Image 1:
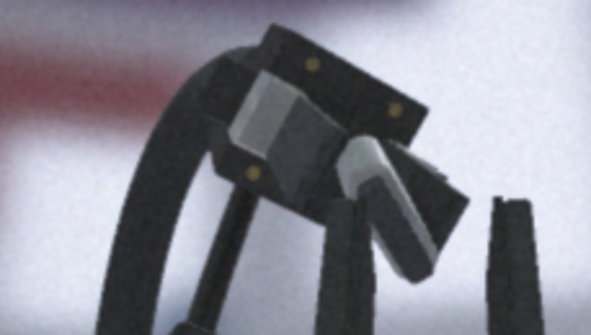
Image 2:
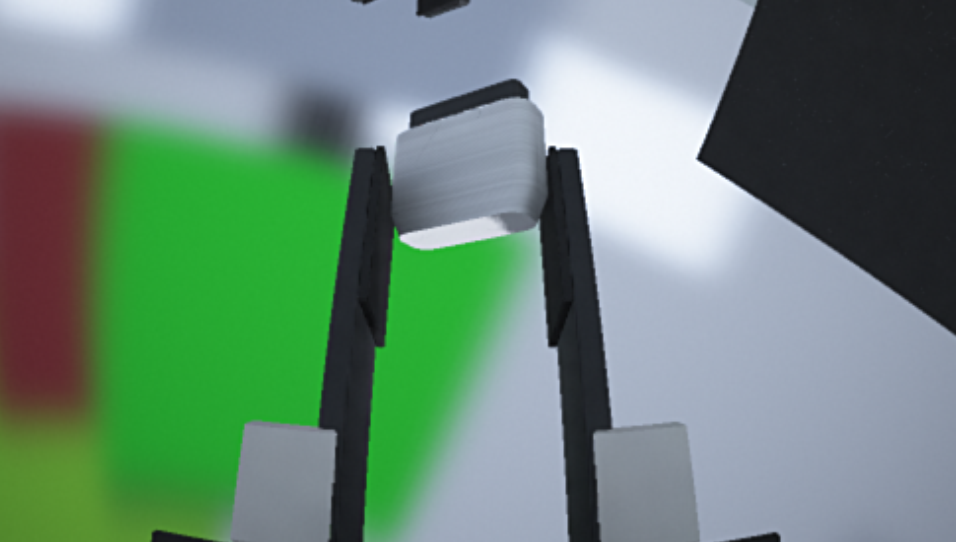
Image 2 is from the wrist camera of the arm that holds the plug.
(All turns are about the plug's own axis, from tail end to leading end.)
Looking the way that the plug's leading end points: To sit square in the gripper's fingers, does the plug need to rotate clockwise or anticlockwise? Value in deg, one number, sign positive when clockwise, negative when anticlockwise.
30.2

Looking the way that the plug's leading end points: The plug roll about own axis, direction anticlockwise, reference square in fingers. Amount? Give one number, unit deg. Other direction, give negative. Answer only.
30.2
